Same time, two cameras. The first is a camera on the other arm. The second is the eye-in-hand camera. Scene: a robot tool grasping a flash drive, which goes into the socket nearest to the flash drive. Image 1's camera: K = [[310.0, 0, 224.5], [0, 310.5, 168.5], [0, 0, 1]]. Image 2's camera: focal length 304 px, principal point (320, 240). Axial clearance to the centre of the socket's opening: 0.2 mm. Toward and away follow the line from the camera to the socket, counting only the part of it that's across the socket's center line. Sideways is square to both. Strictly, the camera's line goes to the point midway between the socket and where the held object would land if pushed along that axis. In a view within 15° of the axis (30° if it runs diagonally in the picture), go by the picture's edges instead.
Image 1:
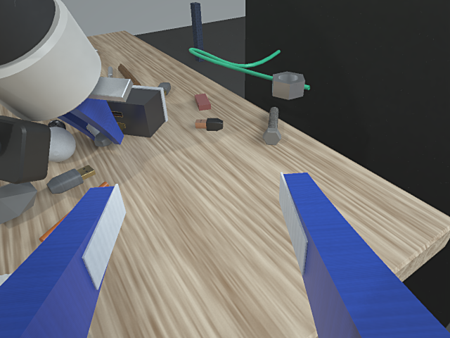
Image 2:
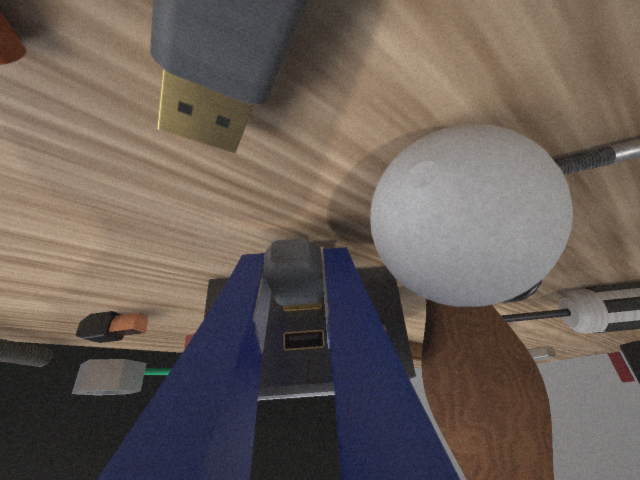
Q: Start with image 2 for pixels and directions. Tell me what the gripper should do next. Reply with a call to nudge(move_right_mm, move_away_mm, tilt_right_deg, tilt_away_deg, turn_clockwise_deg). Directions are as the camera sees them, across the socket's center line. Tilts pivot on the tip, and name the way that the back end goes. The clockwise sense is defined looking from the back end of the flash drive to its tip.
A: nudge(0.0, 0.0, 0, 0, 0)
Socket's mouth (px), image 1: (119, 125)
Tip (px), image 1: (119, 125)
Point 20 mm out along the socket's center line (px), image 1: (108, 134)
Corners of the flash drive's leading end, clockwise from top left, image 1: (113, 122), (124, 123), (125, 127), (114, 126)
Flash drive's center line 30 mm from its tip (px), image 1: (103, 139)
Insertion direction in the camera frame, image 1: [0.27, -0.58, 0.77]
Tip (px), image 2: (302, 301)
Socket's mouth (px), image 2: (302, 301)
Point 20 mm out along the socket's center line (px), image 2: (296, 278)
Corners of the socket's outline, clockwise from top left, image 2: (284, 296), (319, 293), (320, 307), (284, 309)
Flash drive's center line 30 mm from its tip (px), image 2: (293, 263)
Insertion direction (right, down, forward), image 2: [0.03, 0.50, 0.86]
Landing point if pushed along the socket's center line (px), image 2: (302, 301)
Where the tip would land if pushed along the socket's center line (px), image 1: (119, 125)

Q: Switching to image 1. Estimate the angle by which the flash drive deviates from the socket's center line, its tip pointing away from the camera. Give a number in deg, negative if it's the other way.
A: 0
